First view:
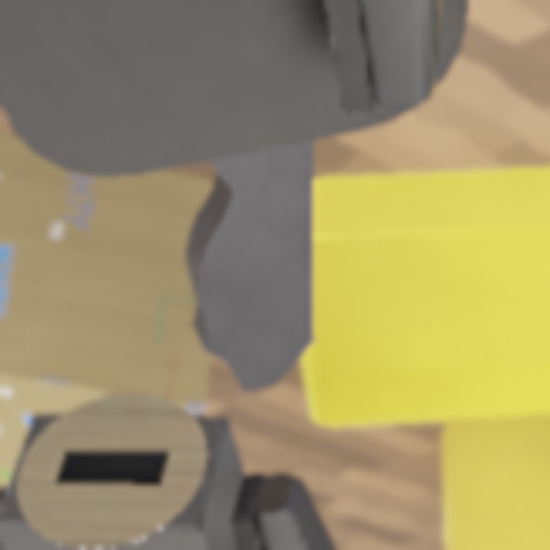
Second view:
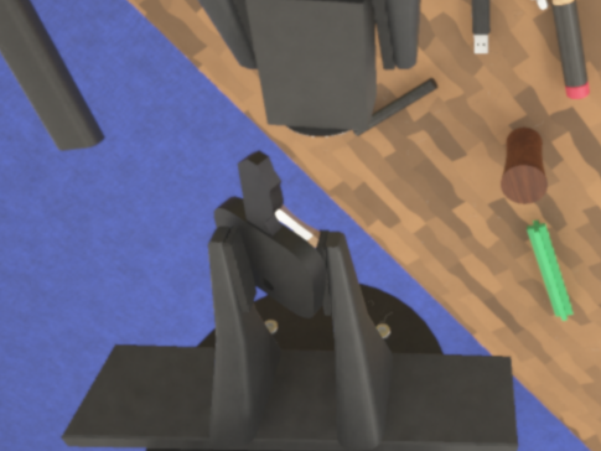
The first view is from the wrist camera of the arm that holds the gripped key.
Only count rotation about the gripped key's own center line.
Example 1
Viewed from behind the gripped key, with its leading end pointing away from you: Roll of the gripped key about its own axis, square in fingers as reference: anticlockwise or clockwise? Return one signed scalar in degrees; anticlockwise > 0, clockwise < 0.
+29
